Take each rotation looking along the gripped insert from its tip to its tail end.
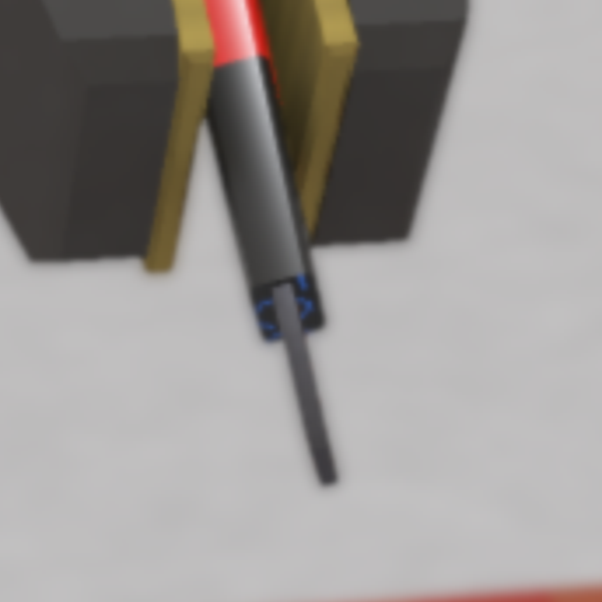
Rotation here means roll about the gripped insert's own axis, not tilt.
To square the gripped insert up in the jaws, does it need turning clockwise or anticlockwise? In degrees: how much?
18° clockwise

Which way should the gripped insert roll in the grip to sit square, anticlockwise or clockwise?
clockwise
